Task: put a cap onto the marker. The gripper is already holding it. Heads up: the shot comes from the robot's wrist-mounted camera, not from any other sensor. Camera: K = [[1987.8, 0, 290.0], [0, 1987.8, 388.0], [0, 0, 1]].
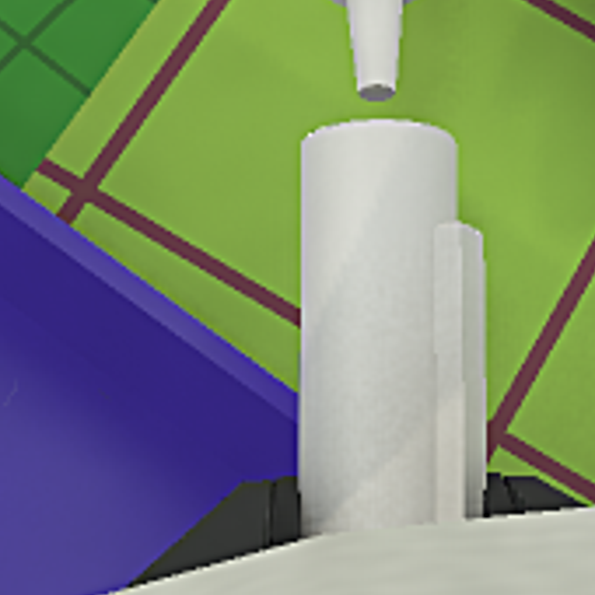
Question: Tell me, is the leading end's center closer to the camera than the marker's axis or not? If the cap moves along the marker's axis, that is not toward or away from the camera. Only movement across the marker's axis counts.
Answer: no
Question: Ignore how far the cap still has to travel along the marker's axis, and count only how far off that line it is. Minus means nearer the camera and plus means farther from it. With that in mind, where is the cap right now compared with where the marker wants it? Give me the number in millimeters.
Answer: +1 mm
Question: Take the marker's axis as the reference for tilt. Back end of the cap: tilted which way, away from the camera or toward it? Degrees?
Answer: Away from the camera, 9°
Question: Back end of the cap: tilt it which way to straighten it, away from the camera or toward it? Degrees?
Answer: Toward the camera, 9°
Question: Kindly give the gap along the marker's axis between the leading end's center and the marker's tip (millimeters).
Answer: 4
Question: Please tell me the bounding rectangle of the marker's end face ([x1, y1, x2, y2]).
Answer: [358, 84, 395, 101]
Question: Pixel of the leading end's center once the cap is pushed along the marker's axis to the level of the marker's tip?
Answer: x=377, y=100
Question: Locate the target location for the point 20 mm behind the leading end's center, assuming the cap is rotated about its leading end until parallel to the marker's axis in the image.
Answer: x=383, y=365
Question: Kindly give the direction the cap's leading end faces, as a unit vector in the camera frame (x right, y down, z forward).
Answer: [0.00, -0.99, 0.17]
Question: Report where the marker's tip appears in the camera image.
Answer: x=376, y=93
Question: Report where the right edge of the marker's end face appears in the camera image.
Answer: x=395, y=92
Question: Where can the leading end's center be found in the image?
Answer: x=378, y=142
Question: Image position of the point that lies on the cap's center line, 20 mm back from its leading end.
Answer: x=379, y=375
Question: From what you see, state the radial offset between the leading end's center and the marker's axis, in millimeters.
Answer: 1
